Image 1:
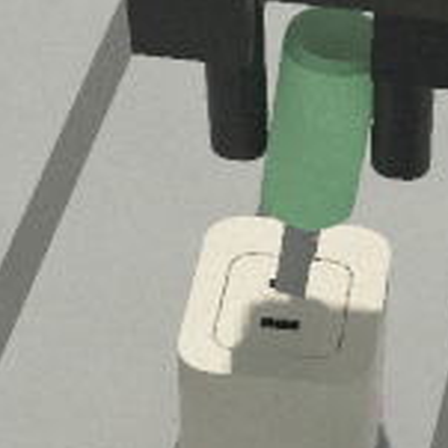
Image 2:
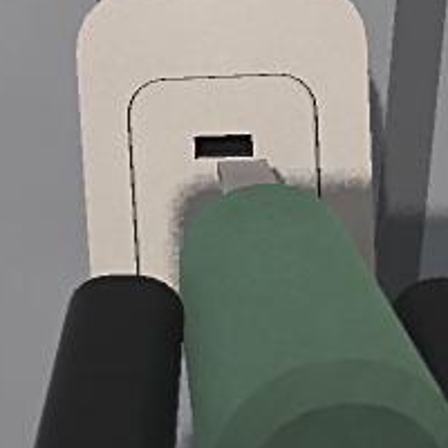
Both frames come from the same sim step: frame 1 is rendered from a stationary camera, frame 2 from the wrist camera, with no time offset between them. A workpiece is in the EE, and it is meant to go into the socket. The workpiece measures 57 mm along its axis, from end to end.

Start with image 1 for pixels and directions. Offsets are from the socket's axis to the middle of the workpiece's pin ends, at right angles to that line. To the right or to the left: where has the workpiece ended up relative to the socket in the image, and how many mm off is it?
To the right, 2.1 mm

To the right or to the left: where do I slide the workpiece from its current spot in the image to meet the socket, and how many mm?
To the left, 2.1 mm

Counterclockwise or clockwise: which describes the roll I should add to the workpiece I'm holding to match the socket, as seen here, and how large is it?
Counterclockwise, 3°.

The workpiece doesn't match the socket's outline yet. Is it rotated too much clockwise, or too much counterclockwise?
It's rotated too much clockwise.

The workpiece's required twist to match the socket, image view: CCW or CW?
CCW

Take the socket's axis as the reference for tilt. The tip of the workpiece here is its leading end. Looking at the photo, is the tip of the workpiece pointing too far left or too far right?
It's pointing too far left.

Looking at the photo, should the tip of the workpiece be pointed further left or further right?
It should be pointed further right.
